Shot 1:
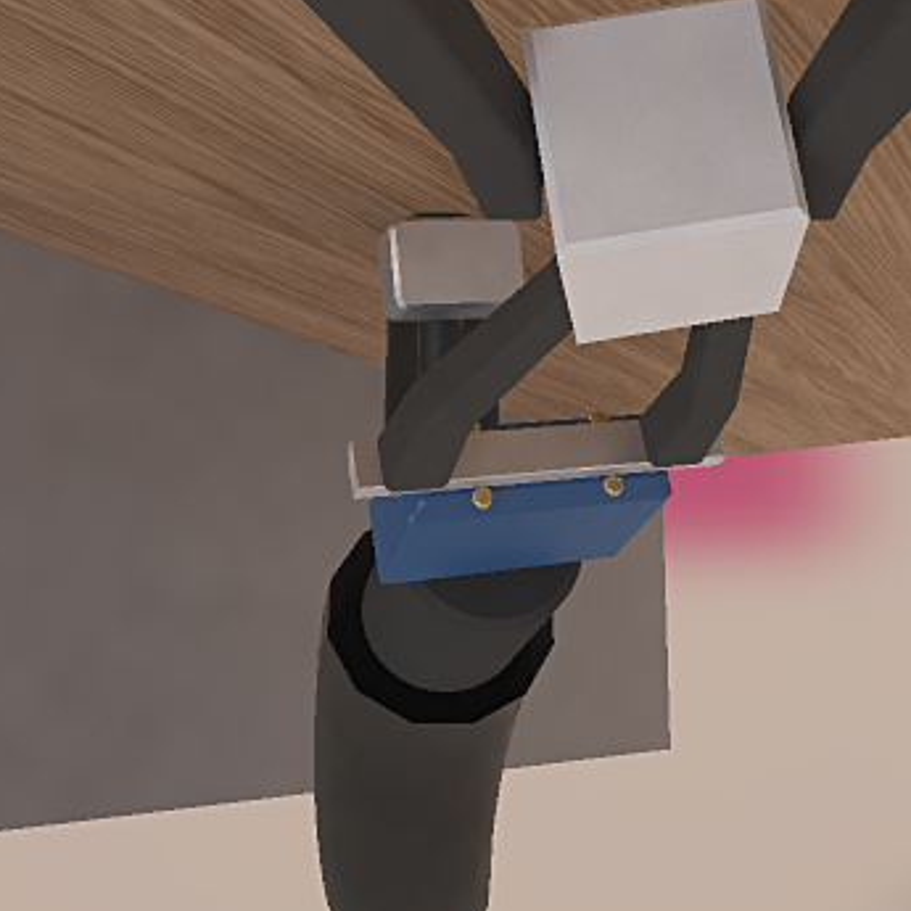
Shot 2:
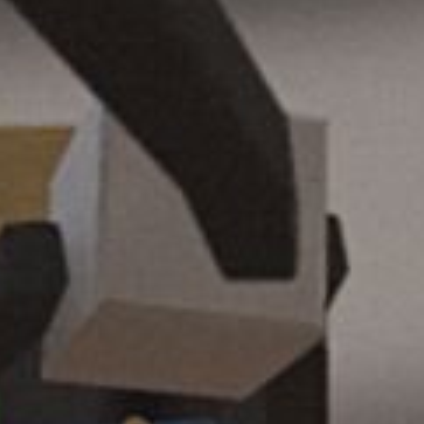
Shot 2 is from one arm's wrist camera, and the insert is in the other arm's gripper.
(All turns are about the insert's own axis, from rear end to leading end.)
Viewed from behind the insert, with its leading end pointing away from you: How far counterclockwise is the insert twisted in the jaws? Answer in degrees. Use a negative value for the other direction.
10
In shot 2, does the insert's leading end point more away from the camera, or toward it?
Toward
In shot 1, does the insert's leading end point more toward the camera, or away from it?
Away
